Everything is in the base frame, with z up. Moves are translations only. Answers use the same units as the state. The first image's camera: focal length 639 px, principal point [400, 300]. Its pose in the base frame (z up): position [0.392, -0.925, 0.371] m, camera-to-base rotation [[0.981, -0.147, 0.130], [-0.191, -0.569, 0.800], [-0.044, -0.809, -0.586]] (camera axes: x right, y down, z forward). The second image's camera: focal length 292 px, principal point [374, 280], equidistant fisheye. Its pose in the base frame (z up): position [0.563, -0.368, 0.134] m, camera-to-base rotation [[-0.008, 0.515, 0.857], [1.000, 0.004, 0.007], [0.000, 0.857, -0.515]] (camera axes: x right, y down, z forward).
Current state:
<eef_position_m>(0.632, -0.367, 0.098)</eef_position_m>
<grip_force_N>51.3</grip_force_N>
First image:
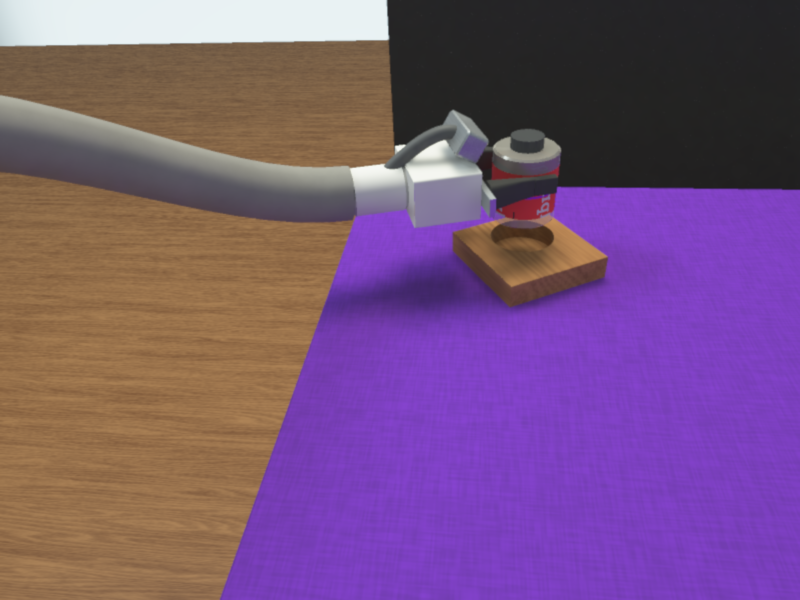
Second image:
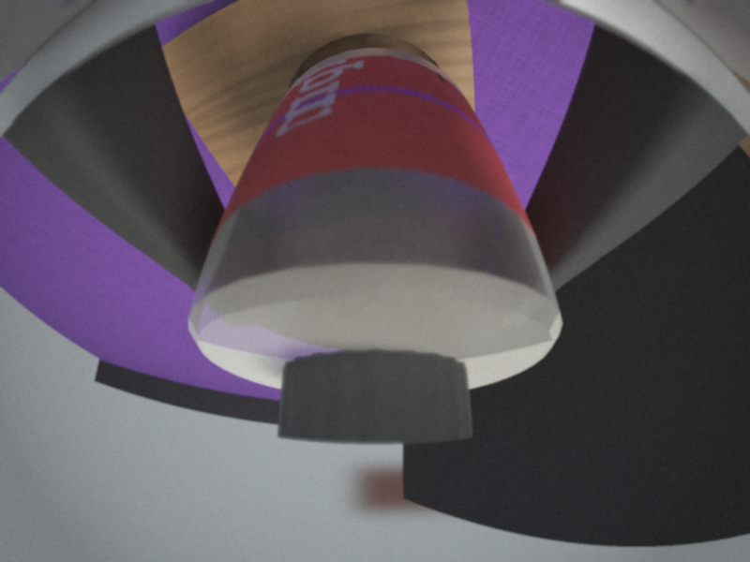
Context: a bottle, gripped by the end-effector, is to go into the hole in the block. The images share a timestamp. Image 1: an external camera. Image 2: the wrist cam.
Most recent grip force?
51.3 N
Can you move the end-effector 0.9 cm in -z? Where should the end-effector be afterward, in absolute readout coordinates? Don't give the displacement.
(0.632, -0.367, 0.089)
